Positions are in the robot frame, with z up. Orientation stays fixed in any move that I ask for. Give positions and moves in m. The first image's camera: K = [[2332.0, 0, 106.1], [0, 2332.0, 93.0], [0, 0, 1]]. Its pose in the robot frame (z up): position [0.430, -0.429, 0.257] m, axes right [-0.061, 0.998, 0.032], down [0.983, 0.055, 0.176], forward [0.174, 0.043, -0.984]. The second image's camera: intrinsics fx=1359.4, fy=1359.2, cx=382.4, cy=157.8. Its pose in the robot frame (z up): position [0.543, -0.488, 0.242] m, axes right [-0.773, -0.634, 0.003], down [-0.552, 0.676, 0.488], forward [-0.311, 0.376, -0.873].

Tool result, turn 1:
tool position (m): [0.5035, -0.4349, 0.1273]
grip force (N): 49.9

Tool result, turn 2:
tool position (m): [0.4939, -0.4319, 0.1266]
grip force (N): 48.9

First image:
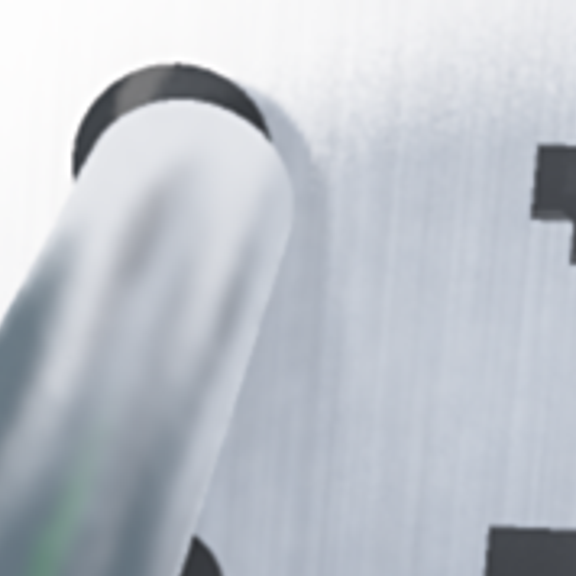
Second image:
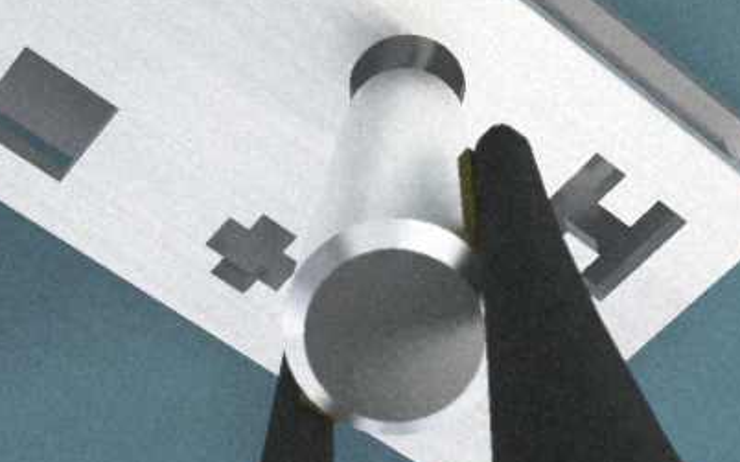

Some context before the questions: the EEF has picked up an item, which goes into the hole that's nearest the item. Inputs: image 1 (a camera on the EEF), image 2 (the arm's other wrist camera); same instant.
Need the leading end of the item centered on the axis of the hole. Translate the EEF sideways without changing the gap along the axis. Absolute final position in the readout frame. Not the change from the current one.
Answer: [0.4939, -0.4329, 0.1266]
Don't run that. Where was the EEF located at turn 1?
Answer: [0.5035, -0.4349, 0.1273]
